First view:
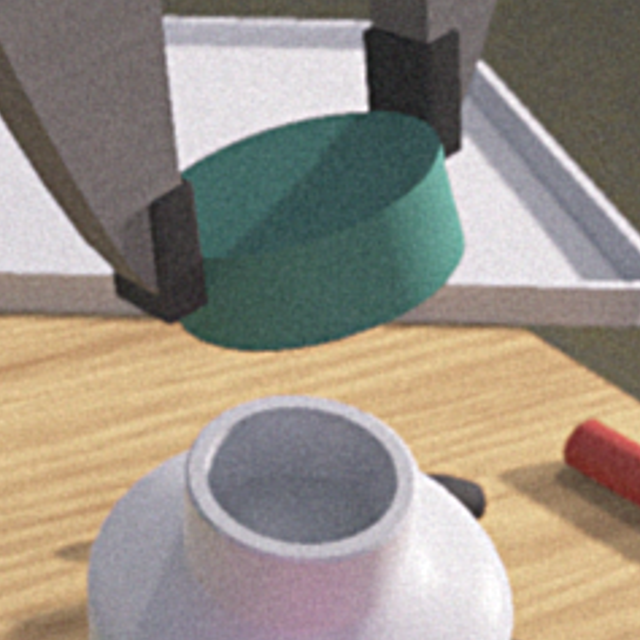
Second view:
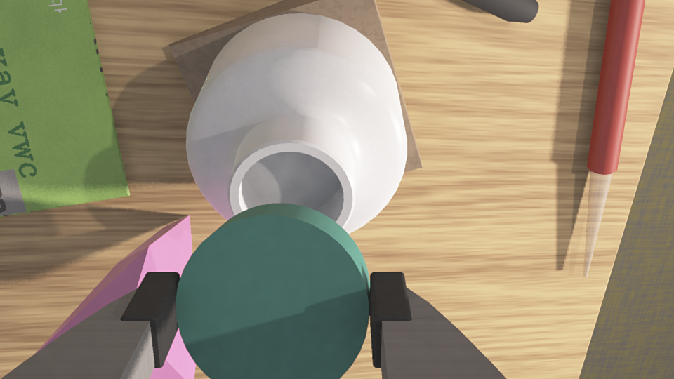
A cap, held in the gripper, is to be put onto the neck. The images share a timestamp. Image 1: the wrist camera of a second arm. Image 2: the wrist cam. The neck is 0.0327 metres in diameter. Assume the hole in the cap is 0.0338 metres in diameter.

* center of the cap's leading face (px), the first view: [315, 274]
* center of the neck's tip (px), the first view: [300, 472]
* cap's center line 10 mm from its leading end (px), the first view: [295, 208]
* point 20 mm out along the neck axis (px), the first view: [307, 375]
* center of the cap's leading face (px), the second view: [282, 290]
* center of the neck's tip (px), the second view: [291, 198]
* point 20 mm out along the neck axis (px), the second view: [286, 242]
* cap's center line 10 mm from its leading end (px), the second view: [274, 304]
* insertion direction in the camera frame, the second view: [0.00, -0.50, 0.87]
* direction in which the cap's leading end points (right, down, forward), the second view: [0.05, -0.15, 0.99]
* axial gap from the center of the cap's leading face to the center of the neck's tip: 38.1 mm
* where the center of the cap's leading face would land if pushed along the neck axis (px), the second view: [292, 198]
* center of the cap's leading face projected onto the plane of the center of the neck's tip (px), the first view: [301, 471]

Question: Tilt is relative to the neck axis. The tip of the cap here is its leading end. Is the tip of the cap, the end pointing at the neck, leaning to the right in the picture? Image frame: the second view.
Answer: Yes

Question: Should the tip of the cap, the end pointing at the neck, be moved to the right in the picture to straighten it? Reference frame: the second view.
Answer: No

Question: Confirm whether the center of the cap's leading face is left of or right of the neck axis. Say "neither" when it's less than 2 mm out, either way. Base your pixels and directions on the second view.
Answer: neither

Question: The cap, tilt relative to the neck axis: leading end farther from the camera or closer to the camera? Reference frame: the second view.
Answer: farther

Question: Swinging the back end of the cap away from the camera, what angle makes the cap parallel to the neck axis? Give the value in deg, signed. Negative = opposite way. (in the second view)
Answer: 21
